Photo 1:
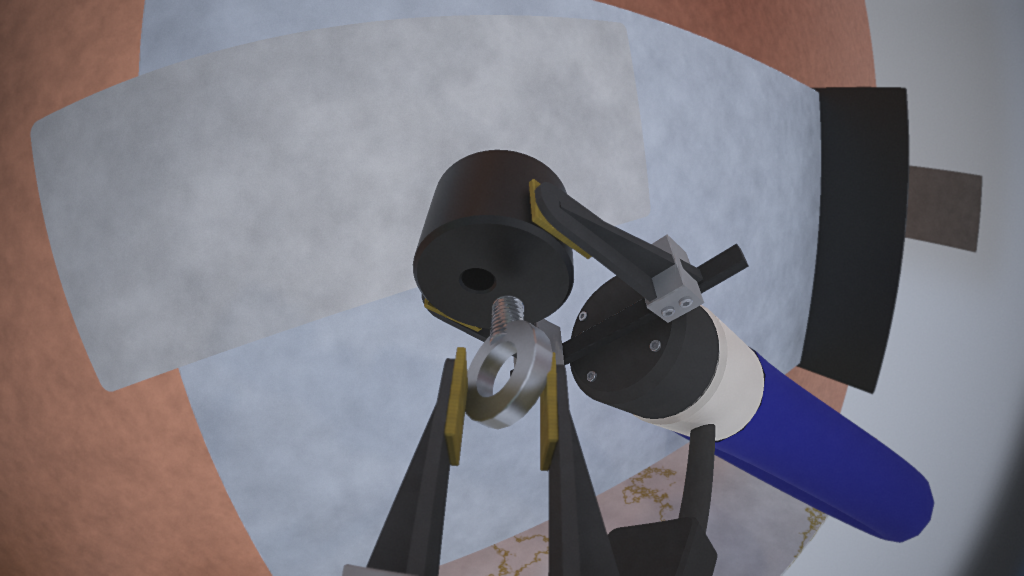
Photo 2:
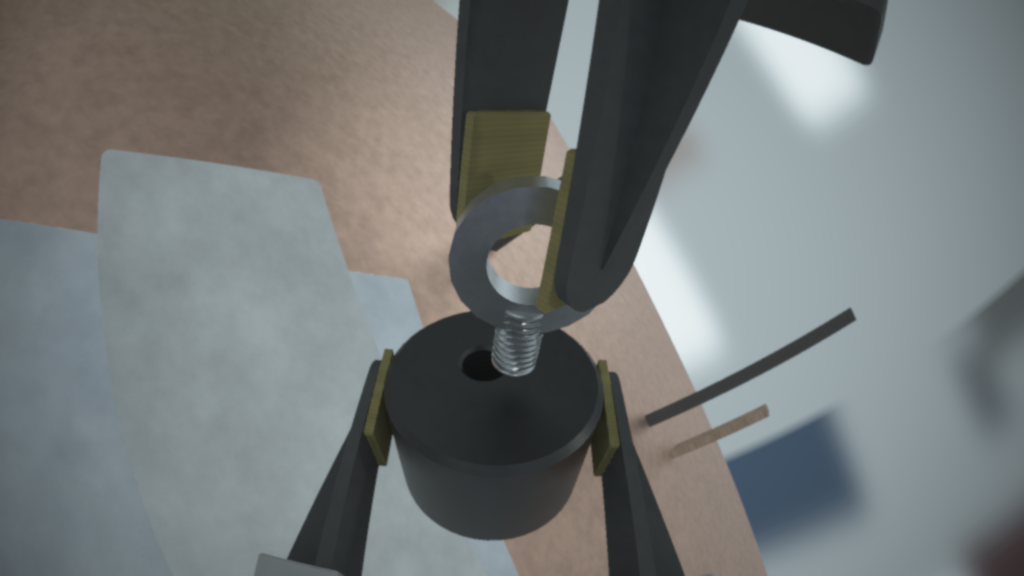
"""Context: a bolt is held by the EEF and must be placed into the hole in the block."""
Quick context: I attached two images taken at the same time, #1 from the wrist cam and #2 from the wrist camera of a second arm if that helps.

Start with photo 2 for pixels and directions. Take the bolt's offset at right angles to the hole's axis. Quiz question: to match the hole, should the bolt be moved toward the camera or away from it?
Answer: Away from it
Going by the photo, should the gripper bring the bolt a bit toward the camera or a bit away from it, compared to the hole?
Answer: A bit away from the camera, 8.2 mm.
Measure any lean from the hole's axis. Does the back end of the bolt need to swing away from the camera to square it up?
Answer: No
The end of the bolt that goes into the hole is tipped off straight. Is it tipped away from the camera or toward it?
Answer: toward
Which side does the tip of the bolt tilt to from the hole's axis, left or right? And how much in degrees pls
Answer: Left, 4.3°
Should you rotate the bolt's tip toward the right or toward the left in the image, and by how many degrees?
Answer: Toward the right, 4.3°
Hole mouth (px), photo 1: (477, 281)
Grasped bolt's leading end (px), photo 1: (508, 305)
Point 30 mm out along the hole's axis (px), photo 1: (466, 358)
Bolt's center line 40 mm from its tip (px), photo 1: (501, 417)
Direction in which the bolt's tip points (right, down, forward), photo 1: [0.04, -0.68, 0.73]
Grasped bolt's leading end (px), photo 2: (513, 361)
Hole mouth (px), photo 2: (483, 362)
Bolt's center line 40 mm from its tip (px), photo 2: (545, 188)
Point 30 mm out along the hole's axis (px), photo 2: (486, 260)
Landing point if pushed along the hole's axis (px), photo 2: (510, 389)
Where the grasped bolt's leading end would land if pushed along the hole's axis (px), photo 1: (509, 283)
